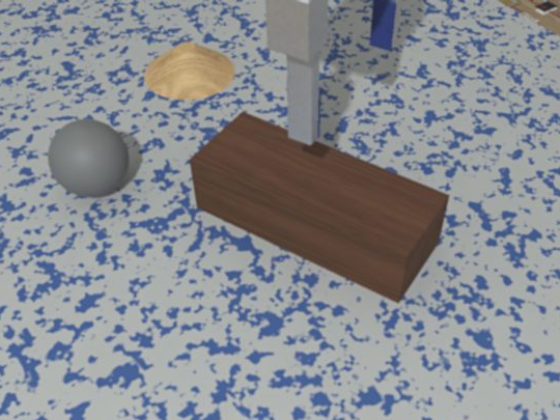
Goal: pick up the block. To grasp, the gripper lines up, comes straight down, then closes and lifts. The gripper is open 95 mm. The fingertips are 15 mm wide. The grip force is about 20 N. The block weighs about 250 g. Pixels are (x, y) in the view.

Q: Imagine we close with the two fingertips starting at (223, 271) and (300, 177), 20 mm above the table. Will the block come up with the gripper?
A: No
